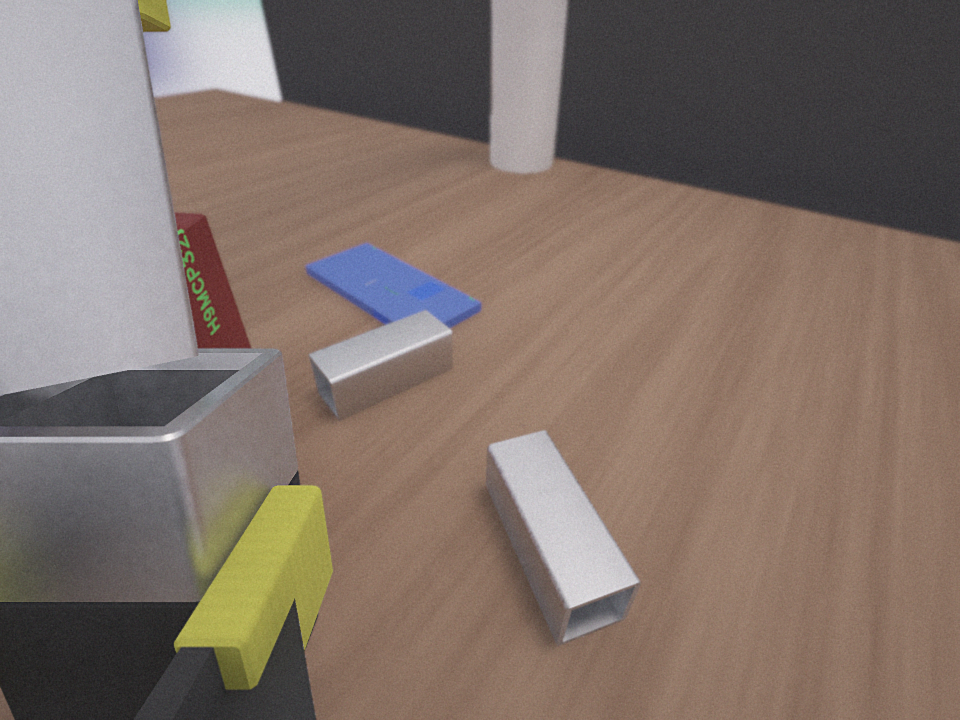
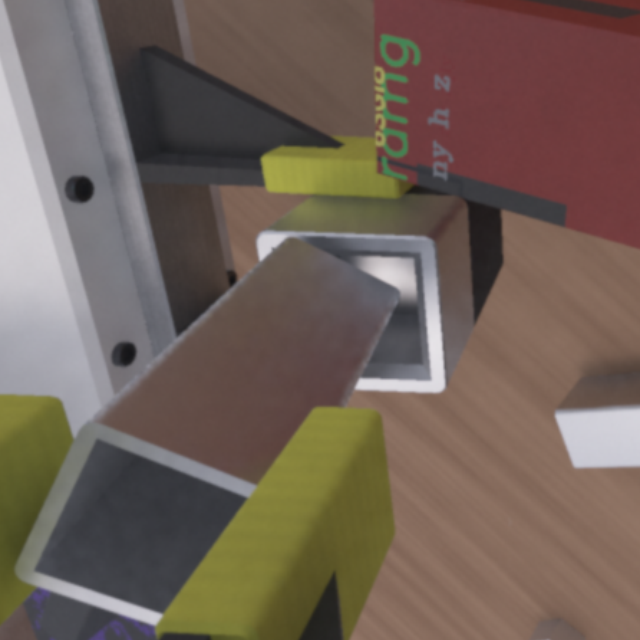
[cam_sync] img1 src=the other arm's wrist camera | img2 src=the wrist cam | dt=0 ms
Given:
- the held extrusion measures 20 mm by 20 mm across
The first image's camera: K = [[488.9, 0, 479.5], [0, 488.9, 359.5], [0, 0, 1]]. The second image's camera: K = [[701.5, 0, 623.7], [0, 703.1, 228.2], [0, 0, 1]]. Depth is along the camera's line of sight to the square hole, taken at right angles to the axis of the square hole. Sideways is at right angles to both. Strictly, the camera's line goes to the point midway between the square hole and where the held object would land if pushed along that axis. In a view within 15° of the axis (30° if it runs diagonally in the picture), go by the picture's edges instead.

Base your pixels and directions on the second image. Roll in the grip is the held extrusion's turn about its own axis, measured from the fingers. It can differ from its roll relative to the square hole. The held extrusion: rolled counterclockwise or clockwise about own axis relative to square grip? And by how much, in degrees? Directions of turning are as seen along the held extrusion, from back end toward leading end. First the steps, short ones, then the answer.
Across its leading end, its midline runs from (260, 284) to (376, 338)
Square in the fingers, that would run from (256, 312) to (382, 310)
So it's rolled about 30° clockwise
Answer: Clockwise, 30 degrees
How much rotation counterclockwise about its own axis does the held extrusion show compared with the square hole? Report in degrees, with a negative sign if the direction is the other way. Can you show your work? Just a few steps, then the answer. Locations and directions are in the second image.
Across its leading end, its midline runs from (260, 284) to (376, 338)
Matched to the square hole, that would run from (256, 313) to (382, 310)
So it's rolled about 31° clockwise
Answer: -31
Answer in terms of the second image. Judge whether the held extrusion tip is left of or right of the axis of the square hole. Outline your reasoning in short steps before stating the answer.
Leading end at (319, 311), square hole at (354, 316)
Gap along the axis ≈ 3.7 mm
Pushed straight in, it lands at (329, 301)
Its miss has a component of 28.9 px left
Scale that way ≈ 6.06 px/mm
Offset = 28.9 / 6.06 = 4.8 mm
Answer: Left
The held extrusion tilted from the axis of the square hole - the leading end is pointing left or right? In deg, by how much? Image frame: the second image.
Left, 4 degrees
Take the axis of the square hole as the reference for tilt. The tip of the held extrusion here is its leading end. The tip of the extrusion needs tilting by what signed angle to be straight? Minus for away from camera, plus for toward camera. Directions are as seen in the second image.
+7°
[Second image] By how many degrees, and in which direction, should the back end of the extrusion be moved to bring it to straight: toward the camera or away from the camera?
7°, away from the camera
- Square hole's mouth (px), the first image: (126, 383)
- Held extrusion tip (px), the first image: (74, 366)
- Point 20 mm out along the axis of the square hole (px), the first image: (86, 223)
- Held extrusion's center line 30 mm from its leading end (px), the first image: (11, 92)
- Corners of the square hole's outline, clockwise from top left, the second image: (285, 258), (409, 263), (419, 371), (302, 366)
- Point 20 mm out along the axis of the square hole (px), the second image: (300, 383)
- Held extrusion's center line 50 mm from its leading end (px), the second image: (159, 533)
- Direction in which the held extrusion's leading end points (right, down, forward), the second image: [-0.10, -0.32, 0.94]
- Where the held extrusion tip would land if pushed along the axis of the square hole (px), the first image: (82, 395)
